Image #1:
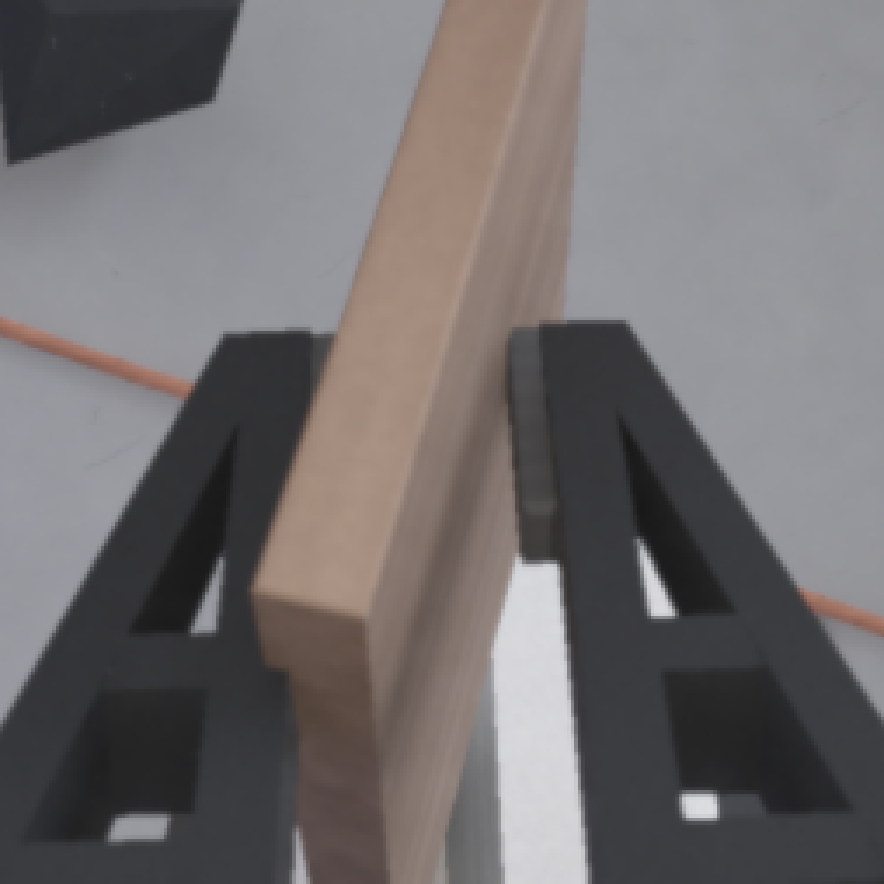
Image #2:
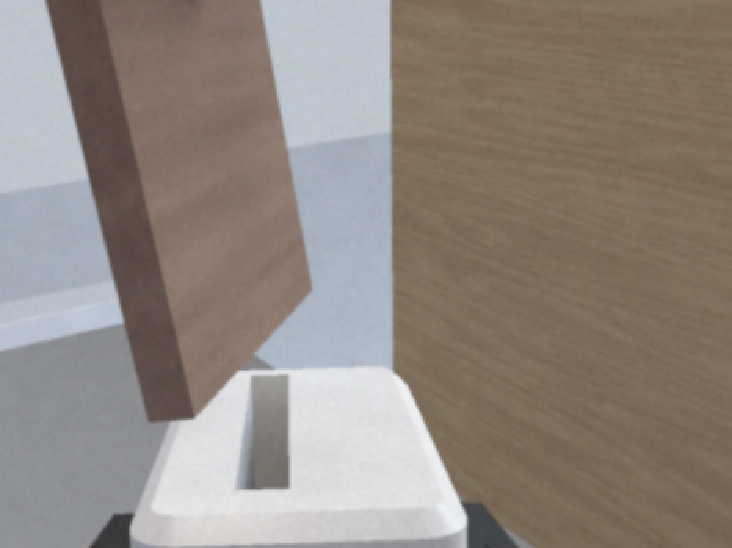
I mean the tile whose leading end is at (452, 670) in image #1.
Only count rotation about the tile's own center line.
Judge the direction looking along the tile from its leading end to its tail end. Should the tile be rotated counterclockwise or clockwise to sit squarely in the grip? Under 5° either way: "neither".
Clockwise
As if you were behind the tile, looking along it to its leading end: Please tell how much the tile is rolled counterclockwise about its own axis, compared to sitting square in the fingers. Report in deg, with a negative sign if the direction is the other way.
-16
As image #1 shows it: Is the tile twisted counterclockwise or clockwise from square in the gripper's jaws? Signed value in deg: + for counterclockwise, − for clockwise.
-16
